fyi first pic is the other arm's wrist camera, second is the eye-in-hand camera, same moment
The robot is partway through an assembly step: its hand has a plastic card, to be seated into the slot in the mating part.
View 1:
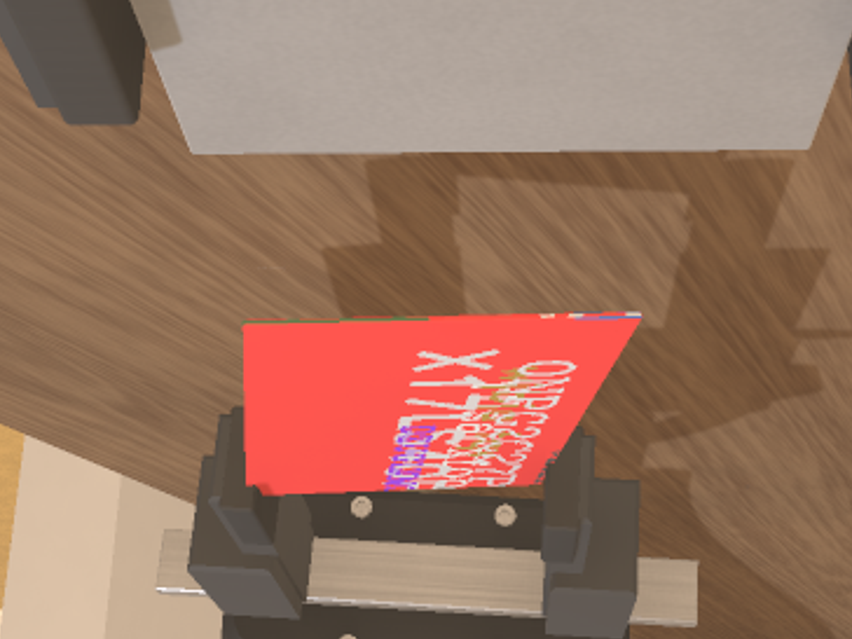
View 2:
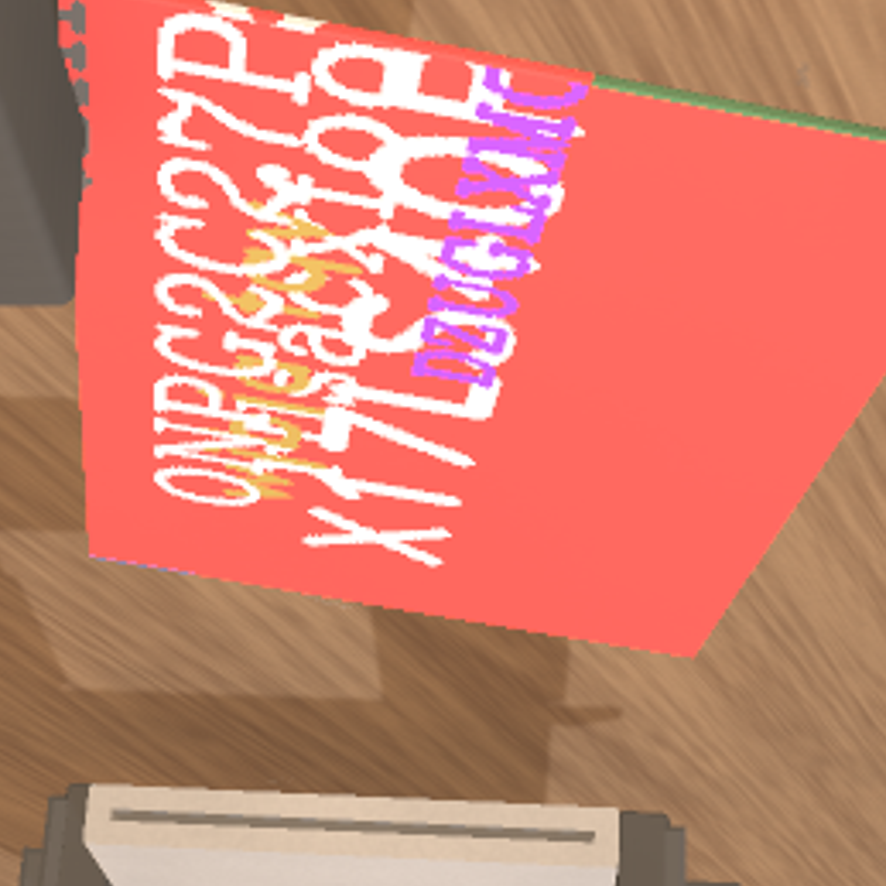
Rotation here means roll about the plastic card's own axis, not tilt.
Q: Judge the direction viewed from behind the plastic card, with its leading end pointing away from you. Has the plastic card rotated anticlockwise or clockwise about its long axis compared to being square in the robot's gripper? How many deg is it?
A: 8 deg clockwise

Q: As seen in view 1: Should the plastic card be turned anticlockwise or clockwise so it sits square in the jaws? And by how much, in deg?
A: 8 deg clockwise

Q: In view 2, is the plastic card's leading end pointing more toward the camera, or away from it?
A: away

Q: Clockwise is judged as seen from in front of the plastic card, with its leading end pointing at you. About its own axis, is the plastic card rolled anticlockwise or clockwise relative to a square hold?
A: anticlockwise

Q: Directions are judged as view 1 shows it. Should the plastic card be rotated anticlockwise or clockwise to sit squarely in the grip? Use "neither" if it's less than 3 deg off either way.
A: clockwise
